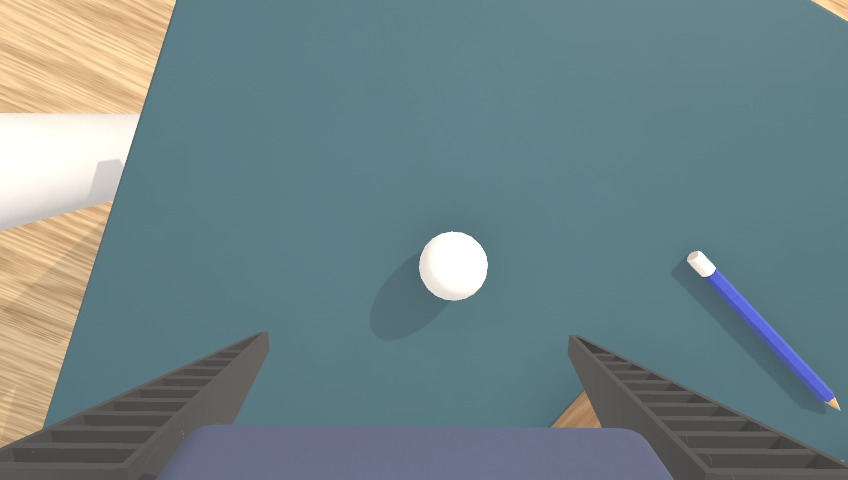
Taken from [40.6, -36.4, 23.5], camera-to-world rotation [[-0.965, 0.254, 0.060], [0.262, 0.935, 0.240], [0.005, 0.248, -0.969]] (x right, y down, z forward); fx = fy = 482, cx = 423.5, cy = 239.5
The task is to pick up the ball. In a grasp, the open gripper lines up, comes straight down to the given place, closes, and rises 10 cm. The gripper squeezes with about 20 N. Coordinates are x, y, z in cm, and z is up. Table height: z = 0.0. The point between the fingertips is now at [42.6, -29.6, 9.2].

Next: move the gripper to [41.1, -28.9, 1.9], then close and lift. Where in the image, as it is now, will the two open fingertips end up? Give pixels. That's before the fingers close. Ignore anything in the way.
[350, 276] and [556, 278]

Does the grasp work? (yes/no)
yes

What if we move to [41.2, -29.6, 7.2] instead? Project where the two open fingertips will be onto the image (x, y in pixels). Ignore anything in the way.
[322, 306] and [590, 309]

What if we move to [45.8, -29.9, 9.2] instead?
[173, 357] and [470, 360]
